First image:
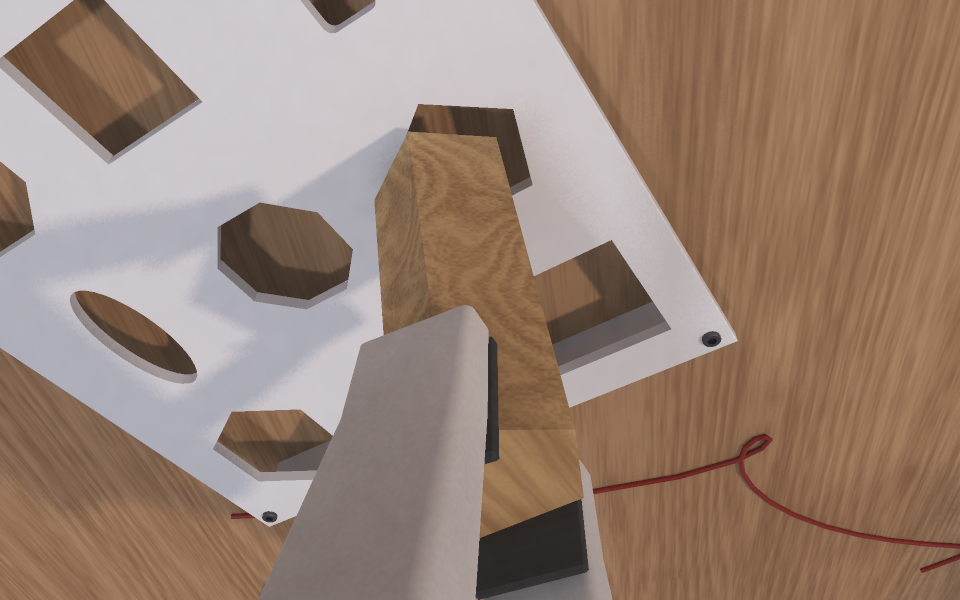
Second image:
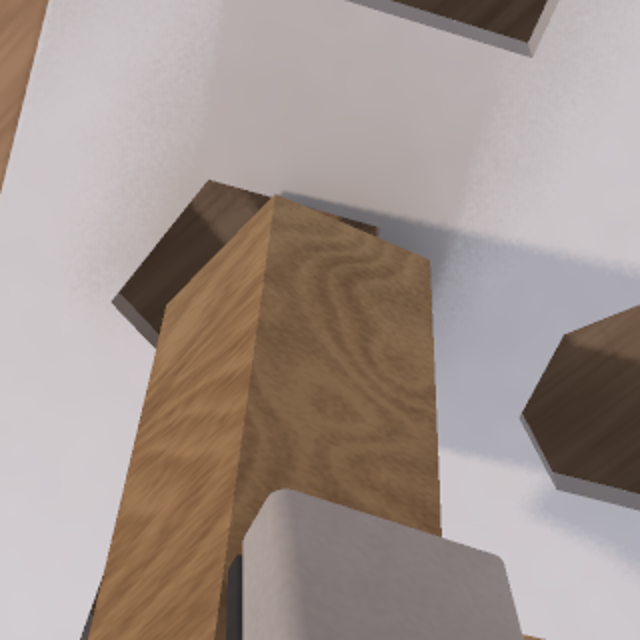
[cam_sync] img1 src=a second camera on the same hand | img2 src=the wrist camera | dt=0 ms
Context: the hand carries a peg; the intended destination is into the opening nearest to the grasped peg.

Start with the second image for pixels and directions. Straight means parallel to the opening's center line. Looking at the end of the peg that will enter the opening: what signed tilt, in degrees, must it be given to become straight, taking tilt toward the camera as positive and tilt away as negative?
6.1°

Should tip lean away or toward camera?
toward

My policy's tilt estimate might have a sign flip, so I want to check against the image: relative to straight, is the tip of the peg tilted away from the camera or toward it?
The tip is tilted away from the camera.

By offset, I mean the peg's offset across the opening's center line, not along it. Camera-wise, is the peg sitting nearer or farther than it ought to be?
farther

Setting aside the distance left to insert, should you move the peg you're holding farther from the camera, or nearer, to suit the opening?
Nearer

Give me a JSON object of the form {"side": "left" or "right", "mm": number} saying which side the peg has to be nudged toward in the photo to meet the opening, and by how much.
{"side": "left", "mm": 5.5}

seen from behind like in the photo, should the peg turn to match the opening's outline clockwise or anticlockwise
anticlockwise

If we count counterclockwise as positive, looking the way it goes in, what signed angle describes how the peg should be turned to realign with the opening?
5.2°

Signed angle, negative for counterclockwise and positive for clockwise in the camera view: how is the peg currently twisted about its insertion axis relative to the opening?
5.2°

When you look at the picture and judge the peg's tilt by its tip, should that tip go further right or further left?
The tip should go further left.

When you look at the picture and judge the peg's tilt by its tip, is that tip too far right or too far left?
The tip is too far right.
